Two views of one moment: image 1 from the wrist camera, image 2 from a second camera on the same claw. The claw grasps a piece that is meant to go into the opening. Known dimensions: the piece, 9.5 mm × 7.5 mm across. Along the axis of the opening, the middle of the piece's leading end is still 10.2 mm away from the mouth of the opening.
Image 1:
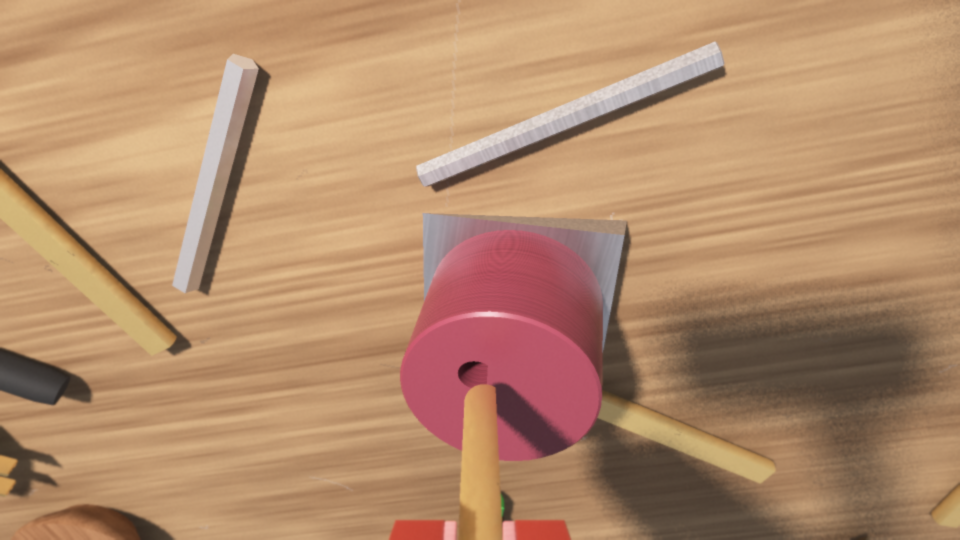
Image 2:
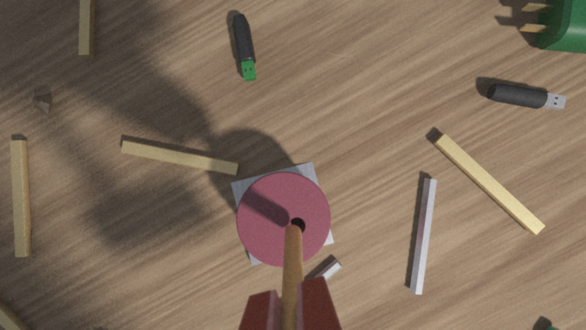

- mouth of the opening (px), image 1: (476, 375)
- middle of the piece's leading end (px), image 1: (484, 402)
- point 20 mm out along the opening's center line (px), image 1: (462, 434)
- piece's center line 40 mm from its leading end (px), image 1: (485, 504)
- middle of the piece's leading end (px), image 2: (292, 233)
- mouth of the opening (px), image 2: (296, 226)
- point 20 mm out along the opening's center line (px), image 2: (299, 231)
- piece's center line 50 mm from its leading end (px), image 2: (291, 298)
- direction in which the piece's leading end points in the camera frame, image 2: [0.00, -0.29, 0.96]
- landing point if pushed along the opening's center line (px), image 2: (291, 230)
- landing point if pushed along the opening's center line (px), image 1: (490, 373)
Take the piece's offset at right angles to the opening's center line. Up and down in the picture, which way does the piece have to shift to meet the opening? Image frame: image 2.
Up
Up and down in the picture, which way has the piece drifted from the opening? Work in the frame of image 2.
Down
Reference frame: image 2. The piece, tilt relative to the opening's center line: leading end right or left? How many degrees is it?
right, 3°
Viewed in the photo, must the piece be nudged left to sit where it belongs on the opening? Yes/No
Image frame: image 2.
No
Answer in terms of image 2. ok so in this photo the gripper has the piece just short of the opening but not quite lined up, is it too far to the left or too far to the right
too far to the left
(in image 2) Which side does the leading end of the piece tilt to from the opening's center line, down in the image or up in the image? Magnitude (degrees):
up, 20°
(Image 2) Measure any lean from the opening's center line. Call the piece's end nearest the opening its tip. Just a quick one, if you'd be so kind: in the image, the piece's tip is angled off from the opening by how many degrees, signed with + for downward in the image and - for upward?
-20°
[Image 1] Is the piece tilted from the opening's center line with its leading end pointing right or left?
left
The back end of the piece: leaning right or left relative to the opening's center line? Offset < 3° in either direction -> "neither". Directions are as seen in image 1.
right
